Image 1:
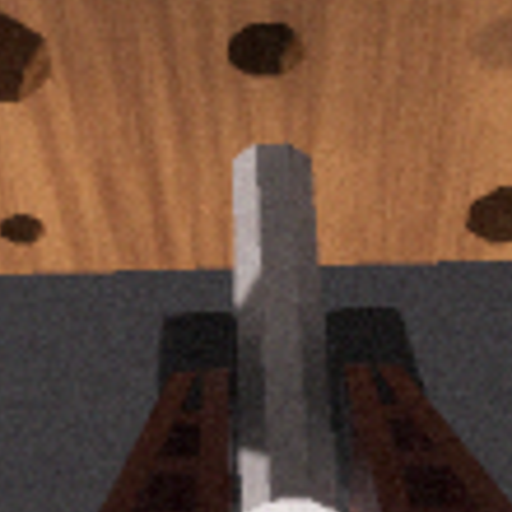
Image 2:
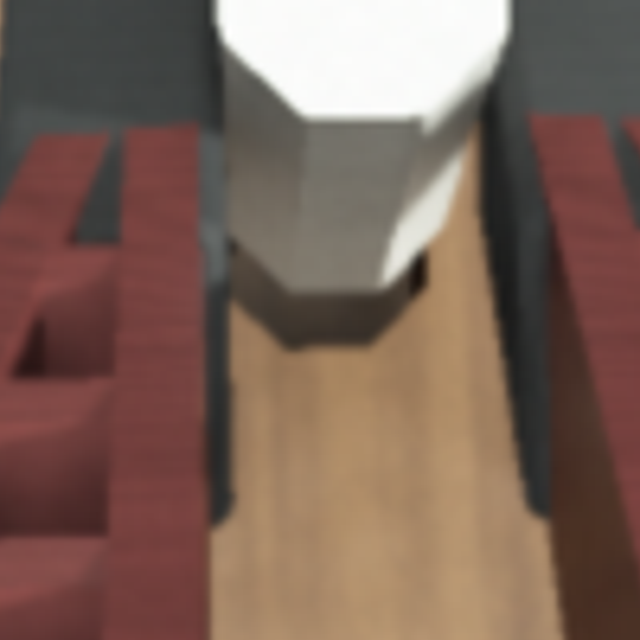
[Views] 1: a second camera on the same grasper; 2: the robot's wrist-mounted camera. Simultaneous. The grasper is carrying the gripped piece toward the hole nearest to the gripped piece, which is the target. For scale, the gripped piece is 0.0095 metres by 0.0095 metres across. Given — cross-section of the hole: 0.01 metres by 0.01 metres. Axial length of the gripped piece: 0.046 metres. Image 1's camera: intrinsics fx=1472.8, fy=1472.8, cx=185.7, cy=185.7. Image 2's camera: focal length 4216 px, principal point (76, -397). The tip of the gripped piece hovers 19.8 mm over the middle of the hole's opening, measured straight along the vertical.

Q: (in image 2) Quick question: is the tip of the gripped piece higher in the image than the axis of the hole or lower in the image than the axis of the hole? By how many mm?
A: Higher, 0.1 mm

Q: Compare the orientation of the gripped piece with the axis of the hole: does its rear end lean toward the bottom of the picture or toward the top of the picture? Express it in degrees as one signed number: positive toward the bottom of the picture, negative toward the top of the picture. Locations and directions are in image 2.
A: 0.0
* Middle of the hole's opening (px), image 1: (266, 50)
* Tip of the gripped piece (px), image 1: (272, 168)
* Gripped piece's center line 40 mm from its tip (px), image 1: (286, 467)
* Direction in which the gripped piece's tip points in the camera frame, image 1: [0.00, -0.78, 0.63]
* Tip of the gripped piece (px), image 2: (332, 183)
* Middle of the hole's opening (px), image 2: (324, 246)
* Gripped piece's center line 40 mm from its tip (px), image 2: (356, 10)
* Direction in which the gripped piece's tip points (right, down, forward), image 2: [0.04, 0.28, 0.96]
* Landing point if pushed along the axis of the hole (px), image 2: (324, 244)
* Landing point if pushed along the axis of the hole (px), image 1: (266, 50)
